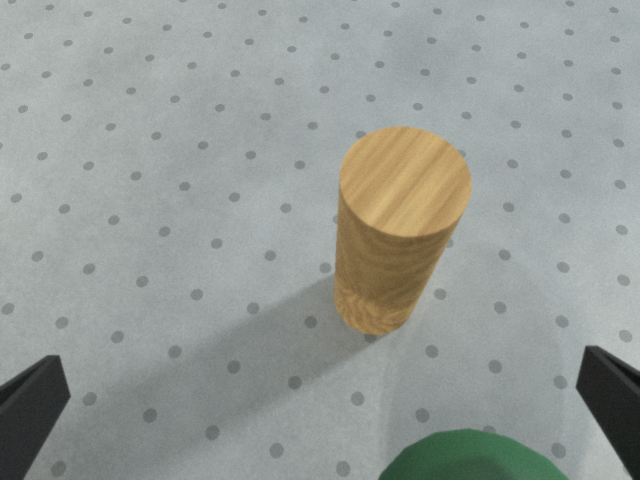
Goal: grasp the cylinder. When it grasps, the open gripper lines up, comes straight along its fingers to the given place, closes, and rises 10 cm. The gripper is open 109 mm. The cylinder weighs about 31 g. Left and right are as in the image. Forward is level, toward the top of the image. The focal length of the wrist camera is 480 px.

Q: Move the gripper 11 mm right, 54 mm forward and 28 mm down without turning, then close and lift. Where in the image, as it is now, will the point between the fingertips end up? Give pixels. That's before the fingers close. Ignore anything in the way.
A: [359, 216]

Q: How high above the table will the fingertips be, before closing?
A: 35 mm

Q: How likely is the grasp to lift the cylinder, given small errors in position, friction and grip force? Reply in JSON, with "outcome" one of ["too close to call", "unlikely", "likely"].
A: {"outcome": "likely"}

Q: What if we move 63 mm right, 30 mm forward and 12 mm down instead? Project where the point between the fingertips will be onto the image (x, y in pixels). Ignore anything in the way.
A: [561, 263]

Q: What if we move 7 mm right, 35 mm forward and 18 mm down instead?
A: [347, 255]

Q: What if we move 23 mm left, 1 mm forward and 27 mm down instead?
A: [233, 390]

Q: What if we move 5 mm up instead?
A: [321, 366]

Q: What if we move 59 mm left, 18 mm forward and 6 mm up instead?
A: [53, 282]

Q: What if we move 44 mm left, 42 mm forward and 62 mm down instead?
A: [202, 289]
